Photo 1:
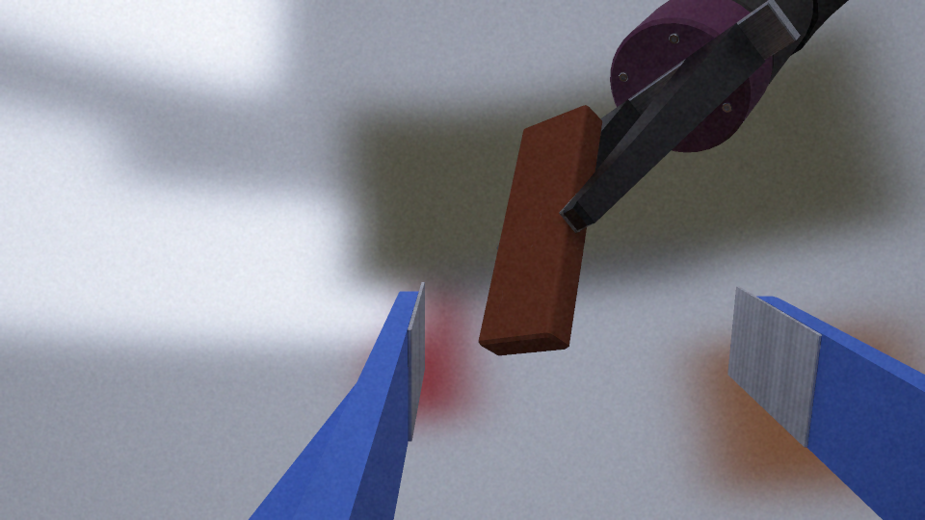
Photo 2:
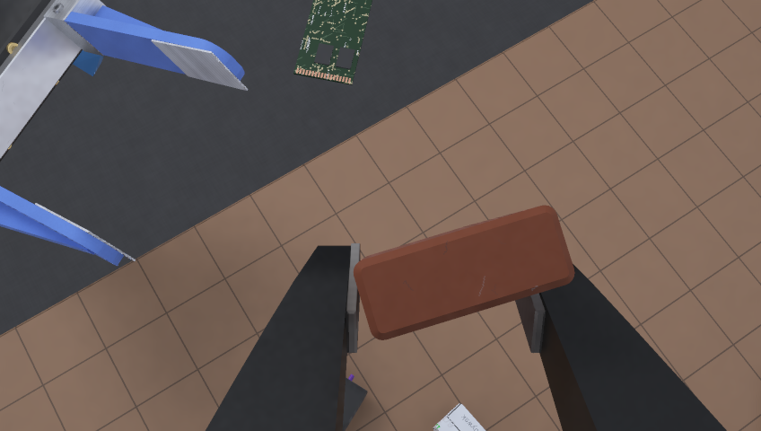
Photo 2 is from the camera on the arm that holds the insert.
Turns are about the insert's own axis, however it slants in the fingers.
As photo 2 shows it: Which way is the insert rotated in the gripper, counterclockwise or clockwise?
counterclockwise

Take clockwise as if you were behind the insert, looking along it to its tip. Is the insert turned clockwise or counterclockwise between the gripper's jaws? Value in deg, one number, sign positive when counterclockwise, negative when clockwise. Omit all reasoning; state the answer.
17
